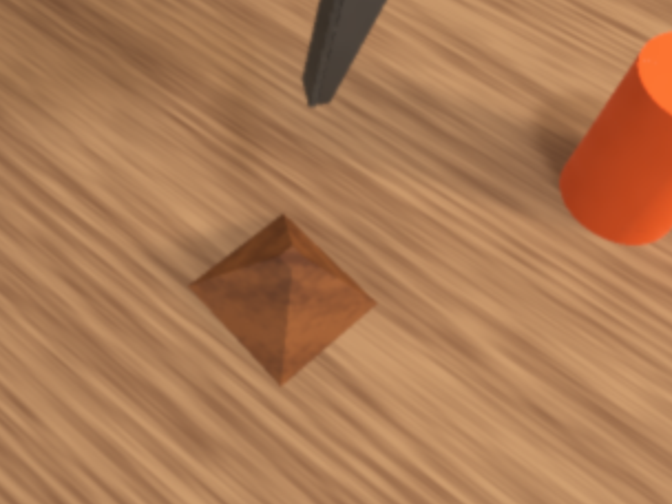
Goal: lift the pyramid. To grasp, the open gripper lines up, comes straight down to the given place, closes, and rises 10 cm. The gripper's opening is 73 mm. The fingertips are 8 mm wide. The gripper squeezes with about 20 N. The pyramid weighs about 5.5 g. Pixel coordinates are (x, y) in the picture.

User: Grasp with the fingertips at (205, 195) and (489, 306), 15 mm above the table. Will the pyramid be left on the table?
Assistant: Yes.
